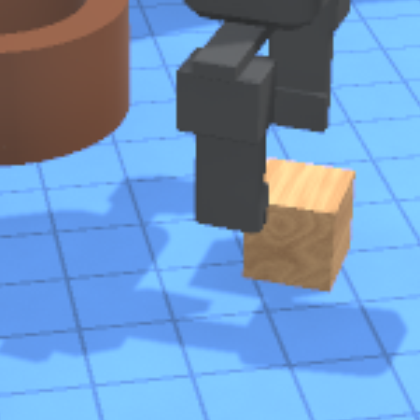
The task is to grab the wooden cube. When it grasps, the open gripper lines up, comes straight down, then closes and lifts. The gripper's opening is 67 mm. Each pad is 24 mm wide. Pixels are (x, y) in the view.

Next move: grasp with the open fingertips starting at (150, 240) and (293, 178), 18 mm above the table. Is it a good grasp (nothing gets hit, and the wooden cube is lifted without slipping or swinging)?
No.
